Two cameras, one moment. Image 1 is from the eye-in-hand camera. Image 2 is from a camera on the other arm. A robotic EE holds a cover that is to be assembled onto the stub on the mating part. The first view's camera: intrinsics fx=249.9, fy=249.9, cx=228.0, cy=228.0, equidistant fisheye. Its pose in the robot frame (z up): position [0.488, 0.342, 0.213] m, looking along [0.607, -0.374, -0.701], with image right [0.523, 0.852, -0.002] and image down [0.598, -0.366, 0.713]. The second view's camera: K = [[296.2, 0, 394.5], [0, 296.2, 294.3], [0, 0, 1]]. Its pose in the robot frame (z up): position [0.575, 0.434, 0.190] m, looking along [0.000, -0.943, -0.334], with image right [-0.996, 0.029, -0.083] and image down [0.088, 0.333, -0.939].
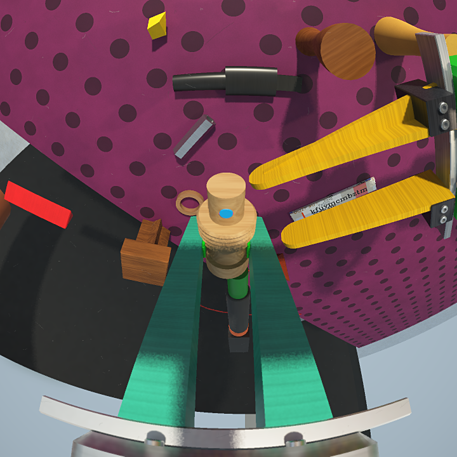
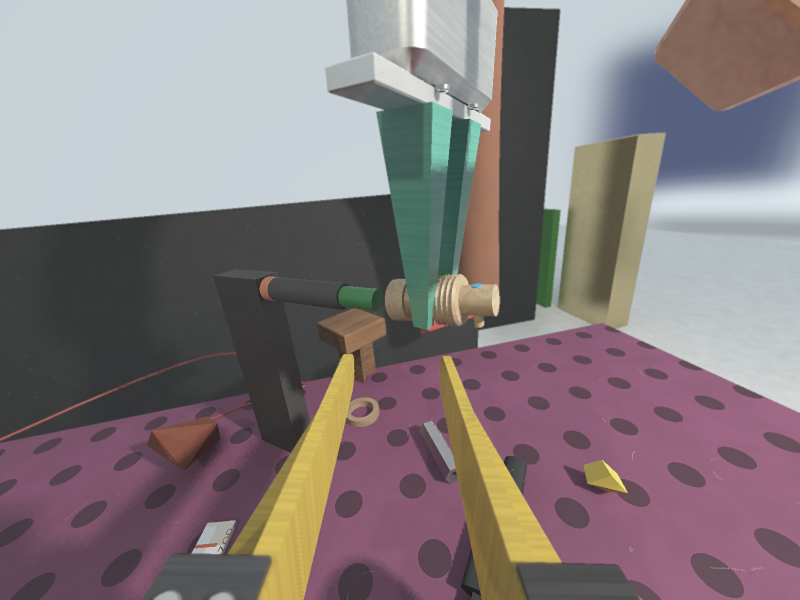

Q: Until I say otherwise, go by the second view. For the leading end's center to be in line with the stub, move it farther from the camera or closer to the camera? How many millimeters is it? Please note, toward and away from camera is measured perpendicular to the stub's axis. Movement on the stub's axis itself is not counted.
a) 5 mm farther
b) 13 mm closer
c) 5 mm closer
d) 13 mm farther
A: c
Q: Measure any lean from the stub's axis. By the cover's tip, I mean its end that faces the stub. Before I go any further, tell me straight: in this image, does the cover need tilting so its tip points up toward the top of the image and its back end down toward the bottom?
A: Yes
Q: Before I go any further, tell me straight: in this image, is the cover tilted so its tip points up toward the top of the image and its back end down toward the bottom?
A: No
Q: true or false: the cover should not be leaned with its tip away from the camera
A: true
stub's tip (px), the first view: (237, 270)
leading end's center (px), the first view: (227, 260)
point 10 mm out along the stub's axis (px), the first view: (237, 259)
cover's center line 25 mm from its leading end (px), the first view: (226, 230)
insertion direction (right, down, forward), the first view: [0.04, 0.70, 0.71]
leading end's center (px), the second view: (395, 299)
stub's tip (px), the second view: (377, 300)
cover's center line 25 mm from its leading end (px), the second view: (440, 300)
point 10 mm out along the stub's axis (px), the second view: (394, 302)
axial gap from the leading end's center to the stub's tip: 8 mm
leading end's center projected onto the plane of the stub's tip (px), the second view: (382, 298)
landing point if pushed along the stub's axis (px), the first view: (228, 269)
